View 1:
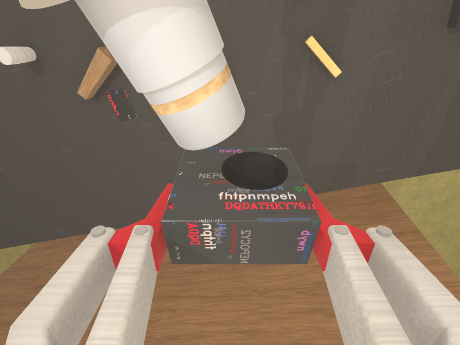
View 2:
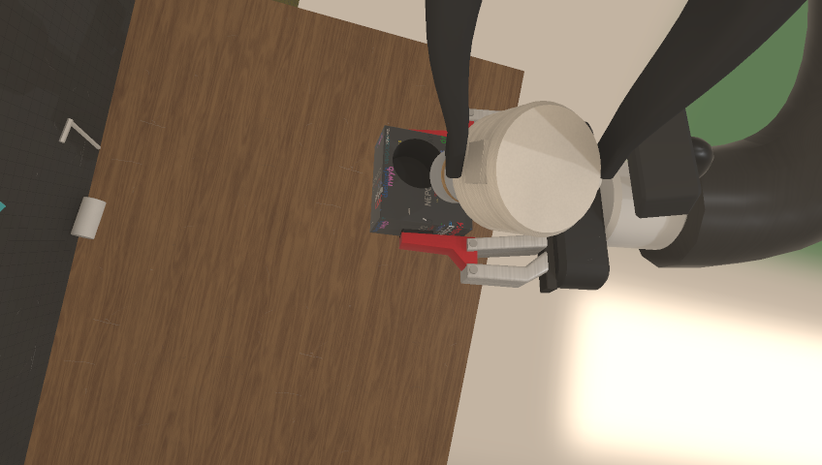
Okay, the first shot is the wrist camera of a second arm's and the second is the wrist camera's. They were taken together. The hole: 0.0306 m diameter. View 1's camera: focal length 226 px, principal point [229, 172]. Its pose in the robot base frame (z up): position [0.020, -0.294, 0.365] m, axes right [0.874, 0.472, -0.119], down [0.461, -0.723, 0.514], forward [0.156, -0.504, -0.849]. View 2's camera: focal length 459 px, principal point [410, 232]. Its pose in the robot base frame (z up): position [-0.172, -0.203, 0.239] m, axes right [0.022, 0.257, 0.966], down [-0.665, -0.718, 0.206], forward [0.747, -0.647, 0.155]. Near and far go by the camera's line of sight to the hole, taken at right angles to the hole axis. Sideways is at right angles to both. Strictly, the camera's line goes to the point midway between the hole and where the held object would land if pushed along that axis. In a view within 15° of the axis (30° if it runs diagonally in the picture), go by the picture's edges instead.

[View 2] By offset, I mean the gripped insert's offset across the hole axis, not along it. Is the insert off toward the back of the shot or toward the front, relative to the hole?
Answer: Toward the front
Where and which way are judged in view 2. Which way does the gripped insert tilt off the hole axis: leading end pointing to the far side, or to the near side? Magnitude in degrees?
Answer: 15.5° to the far side
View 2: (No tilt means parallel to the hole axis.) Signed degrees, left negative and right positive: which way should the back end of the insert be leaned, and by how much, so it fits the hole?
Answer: -17.3°
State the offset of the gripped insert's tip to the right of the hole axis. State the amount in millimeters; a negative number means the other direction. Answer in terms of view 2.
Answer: 18
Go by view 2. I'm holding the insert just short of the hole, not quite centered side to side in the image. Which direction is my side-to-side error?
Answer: Rightward.
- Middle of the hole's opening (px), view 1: [254, 168]
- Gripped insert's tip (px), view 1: [210, 126]
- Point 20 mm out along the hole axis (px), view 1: [257, 128]
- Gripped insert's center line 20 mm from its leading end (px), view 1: [182, 72]
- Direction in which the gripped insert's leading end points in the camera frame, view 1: [0.38, 0.68, 0.62]
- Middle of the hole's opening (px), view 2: [419, 163]
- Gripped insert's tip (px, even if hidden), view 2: [453, 176]
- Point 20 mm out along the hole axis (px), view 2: [430, 146]
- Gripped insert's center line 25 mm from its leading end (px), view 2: [478, 174]
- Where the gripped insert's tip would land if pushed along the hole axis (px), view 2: [436, 195]
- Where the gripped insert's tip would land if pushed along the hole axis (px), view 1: [213, 182]
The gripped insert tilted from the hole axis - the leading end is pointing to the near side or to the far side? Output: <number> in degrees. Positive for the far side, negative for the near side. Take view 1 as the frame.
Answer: 7.4
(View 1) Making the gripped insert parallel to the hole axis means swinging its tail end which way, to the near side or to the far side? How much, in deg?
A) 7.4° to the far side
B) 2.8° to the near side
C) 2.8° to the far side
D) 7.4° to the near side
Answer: A
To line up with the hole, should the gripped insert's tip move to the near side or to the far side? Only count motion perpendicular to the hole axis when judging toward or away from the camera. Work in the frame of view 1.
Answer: Far side
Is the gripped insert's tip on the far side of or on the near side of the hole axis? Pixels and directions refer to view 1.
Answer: Near side
